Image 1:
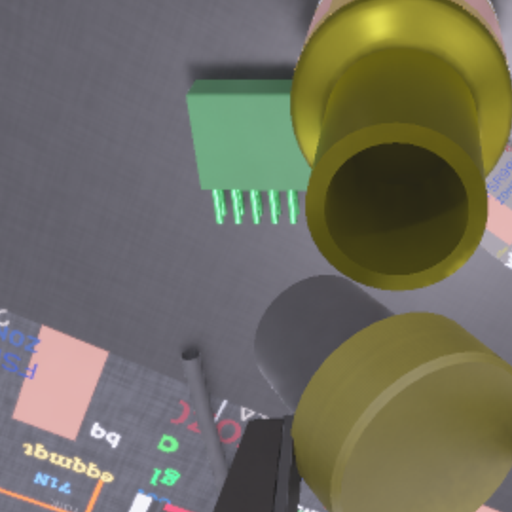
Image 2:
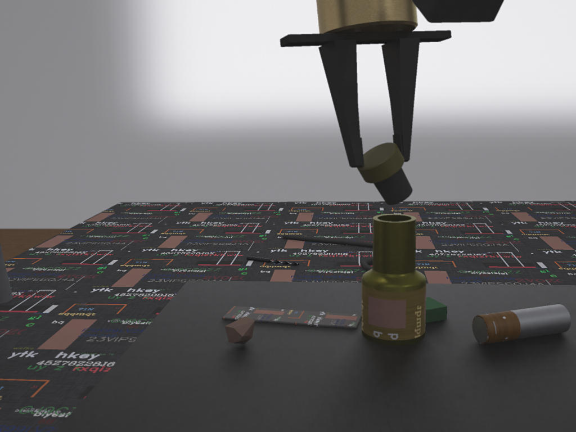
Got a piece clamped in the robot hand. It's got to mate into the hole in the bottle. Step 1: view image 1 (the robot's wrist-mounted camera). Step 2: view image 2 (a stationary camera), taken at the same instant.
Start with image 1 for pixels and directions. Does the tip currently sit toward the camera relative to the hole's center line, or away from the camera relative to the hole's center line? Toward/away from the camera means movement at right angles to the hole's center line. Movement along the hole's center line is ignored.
Away

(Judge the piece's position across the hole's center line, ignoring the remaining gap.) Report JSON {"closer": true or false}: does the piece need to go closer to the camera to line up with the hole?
{"closer": true}

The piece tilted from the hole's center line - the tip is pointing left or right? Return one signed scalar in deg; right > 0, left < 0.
-32

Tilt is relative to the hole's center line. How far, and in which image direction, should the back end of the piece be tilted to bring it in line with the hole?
32° to the left

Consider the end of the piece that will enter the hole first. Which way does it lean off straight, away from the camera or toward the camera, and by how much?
Away from the camera, 7°

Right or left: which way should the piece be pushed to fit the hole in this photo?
It should be pushed to the right.

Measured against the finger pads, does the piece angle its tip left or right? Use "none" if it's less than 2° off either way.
Left
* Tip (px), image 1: (314, 334)
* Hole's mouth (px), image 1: (396, 212)
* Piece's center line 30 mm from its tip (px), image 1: (407, 428)
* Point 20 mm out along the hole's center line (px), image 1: (393, 272)
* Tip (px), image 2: (399, 195)
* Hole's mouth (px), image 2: (394, 218)
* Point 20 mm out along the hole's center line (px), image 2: (394, 191)
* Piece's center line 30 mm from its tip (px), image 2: (381, 164)
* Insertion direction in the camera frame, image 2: [0.02, 0.98, 0.20]
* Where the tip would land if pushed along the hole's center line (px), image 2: (398, 212)
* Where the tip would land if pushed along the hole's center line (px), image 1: (321, 294)

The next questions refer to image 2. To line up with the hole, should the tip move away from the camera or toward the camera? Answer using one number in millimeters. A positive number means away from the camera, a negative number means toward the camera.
-21.3

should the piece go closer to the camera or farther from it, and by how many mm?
closer to the camera, 21.3 mm
